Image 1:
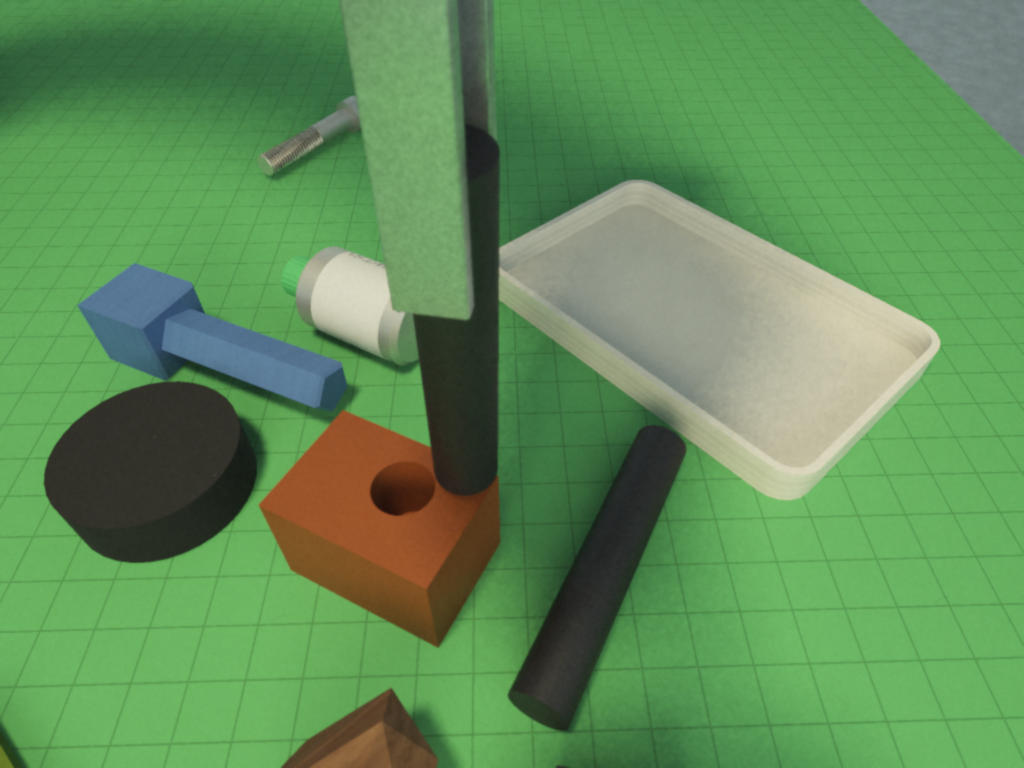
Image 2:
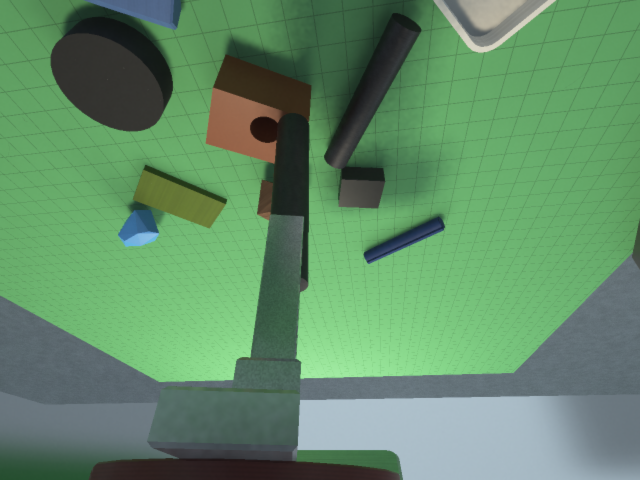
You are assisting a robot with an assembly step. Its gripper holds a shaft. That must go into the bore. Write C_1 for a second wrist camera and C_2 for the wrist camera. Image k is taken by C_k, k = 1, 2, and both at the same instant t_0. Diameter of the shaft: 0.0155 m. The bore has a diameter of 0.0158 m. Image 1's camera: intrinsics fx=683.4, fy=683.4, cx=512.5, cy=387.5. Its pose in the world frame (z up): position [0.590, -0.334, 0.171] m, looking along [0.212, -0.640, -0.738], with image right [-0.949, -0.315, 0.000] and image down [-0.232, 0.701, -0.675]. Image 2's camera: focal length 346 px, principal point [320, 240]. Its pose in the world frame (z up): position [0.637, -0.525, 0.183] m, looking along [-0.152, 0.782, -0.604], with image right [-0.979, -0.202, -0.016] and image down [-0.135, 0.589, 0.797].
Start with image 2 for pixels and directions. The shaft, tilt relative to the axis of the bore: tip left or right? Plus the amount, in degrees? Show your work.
Tip at [293, 126]
50 mm back along its center line: [290, 206]
If it were straight, that would be at [285, 200]
The difference has a component of 5.3 px right
At about 2.46 px/mm, that's 5.3 / 2.46 = 2.2 mm
Its back end leans asin(2.2 / 50) = 3° that way, so its tip points left
Answer: left, 3°
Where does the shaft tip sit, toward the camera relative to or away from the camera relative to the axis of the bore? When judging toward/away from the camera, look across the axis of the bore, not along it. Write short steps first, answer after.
Image 2: tip at [293, 126], bore at [265, 130]
Image 1: tip at [466, 467], bore at [402, 487]
Let g be the gap along the axis, d the offset away from image 2's camera, and s the offset to the right in image 2
s ≈ 13.4 mm
In image 2 it looks -4.9 mm out along the axis: 0.59 g + 0.8 d - 0.05 s = -4.9
In image 1 it looks 1.4 mm out along the axis: 0.58 g - 0.67 d - 0.47 s = 1.4
Solving: g = 3.9 mm, d = -8.1 mm
Answer: toward
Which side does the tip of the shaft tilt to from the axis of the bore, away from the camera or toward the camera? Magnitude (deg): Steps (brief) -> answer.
Tip at [293, 126]
50 mm back along its center line: [290, 206]
If it were straight, that would be at [285, 200]
The difference has a component of 5.4 px away from the camera
At about 1.68 px/mm, that's 5.4 / 1.68 = 3.2 mm
Its back end leans asin(3.2 / 50) = 4° that way, so its tip points toward the camera
Answer: toward, 4°
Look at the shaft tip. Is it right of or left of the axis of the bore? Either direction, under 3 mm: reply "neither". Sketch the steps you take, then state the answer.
Tip at [293, 126], bore at [265, 130]
Gap along the axis ≈ 3.8 mm
Pushed straight in, it lands at [294, 121]
Its miss has a component of 27.1 px right
Scale that way ≈ 2.02 px/mm
Offset = 27.1 / 2.02 = 13.4 mm
Answer: right
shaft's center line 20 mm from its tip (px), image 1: [462, 419]
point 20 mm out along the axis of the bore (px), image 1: [392, 436]
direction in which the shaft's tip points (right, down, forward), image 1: [-0.02, 0.62, 0.79]
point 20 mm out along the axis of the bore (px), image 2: [260, 155]
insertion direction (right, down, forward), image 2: [0.02, -0.80, 0.60]
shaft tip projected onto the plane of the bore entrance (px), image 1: [466, 476]
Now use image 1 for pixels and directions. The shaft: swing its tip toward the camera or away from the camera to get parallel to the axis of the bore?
toward
